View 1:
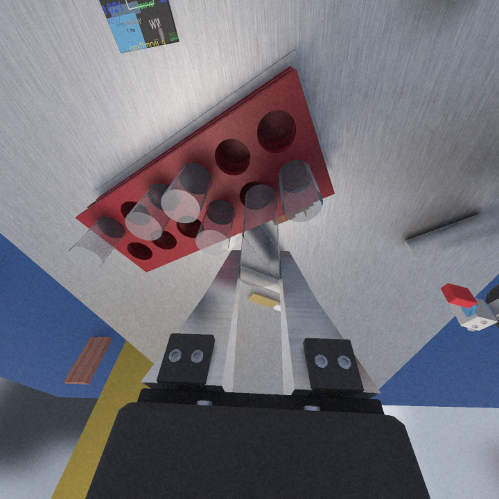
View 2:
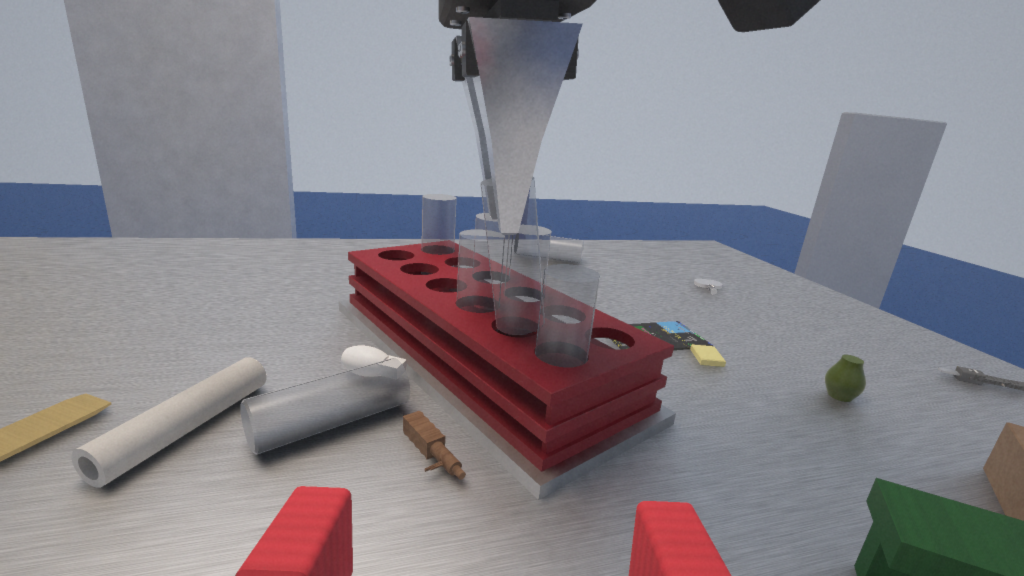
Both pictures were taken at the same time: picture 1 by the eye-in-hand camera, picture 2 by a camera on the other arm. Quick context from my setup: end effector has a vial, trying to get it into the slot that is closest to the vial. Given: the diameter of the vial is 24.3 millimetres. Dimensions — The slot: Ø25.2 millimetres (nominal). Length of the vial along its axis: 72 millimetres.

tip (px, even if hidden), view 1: [261, 196]
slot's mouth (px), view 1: [255, 196]
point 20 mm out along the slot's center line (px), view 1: [254, 210]
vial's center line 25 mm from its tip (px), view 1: [260, 219]
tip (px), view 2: [520, 324]
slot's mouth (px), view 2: [515, 326]
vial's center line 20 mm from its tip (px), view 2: [517, 287]
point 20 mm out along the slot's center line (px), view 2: [519, 289]
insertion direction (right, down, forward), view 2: [-0.08, 0.93, 0.35]
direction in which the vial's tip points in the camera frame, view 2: [0.09, 0.92, 0.37]
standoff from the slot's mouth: 0.31 cm
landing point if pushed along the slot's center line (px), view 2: [520, 330]
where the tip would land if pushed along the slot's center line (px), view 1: [261, 194]
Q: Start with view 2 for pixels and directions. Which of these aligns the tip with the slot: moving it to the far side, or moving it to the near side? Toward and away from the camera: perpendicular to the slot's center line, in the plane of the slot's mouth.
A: far side
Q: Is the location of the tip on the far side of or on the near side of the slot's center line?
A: near side
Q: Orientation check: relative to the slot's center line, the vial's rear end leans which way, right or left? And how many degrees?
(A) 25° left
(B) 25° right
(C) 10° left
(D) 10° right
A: C
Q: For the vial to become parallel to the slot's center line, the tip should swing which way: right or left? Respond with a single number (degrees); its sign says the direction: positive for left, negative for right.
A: +10
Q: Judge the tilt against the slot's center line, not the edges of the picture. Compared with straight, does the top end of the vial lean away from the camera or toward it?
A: toward
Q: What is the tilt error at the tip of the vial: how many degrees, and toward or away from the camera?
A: 2° away from the camera
